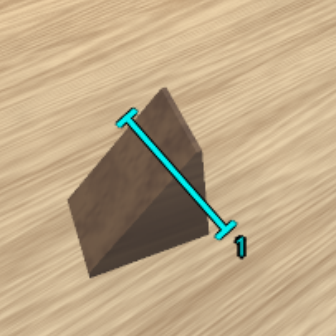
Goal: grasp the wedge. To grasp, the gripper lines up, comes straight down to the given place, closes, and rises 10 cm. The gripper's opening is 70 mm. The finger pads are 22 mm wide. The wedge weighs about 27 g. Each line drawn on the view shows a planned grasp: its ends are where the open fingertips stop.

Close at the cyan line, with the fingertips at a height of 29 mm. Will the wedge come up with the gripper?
Yes
